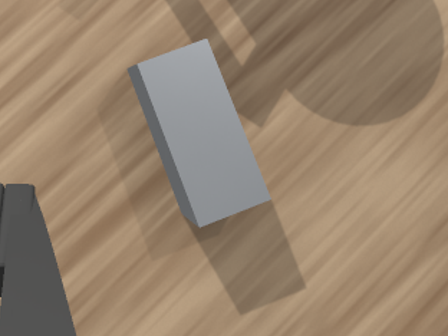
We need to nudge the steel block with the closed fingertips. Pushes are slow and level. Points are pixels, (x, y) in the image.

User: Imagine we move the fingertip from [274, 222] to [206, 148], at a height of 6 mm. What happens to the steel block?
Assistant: It slides along with almost no turn.
